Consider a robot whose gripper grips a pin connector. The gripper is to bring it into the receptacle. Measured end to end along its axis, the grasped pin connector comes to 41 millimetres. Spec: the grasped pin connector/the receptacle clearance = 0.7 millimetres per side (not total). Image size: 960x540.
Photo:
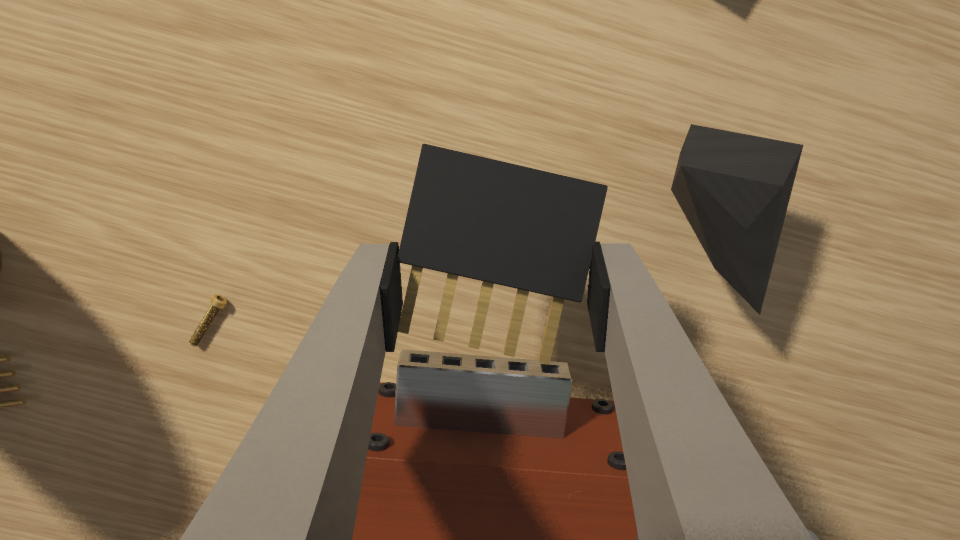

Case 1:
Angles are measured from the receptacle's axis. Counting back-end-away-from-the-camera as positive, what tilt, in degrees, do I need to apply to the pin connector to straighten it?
-17 degrees
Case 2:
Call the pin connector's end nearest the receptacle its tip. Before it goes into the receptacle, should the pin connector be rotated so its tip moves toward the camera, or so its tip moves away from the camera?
It should be rotated so its tip moves away from the camera.
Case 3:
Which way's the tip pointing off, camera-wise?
Toward the camera.
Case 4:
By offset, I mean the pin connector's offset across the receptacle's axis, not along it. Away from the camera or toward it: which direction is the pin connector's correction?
Away from the camera.
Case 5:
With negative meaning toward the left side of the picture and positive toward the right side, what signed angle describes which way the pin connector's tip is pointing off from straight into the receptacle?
-7°
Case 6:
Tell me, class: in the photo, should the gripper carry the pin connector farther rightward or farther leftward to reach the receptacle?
It should carry it farther rightward.
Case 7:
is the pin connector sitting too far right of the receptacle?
no
